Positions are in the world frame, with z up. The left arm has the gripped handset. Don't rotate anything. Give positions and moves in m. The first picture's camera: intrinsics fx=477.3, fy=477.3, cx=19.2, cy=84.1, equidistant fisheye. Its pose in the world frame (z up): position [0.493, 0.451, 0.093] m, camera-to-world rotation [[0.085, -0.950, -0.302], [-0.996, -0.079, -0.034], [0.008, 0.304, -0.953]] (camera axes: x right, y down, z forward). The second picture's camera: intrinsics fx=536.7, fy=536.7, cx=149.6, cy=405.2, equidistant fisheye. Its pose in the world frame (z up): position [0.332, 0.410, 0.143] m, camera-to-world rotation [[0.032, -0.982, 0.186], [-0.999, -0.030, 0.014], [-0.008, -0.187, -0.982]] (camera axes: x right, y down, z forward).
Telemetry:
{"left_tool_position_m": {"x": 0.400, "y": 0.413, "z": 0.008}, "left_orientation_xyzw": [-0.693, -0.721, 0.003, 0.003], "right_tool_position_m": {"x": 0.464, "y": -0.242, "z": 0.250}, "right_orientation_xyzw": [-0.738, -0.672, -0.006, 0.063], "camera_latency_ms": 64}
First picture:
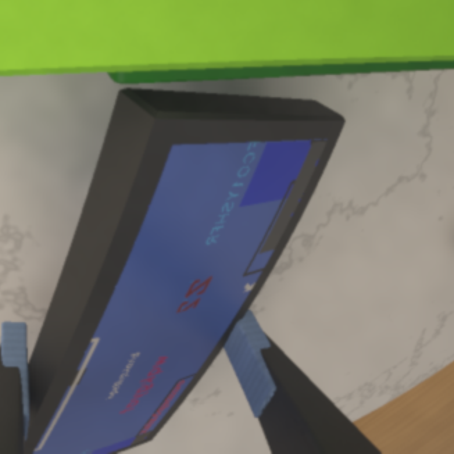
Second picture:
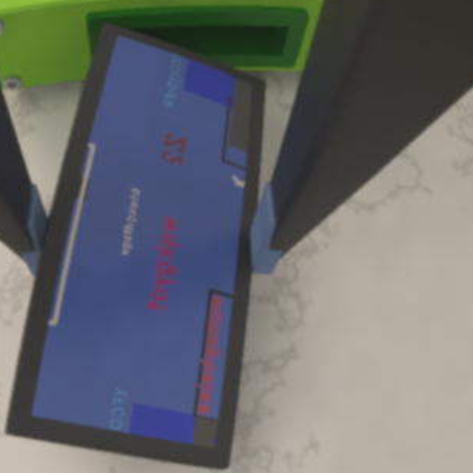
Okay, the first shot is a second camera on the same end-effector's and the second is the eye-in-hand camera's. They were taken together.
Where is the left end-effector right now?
{"x": 0.400, "y": 0.413, "z": 0.008}
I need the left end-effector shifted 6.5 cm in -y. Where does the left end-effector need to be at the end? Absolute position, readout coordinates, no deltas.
{"x": 0.400, "y": 0.348, "z": 0.008}
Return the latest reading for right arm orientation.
[-0.738, -0.672, -0.006, 0.063]
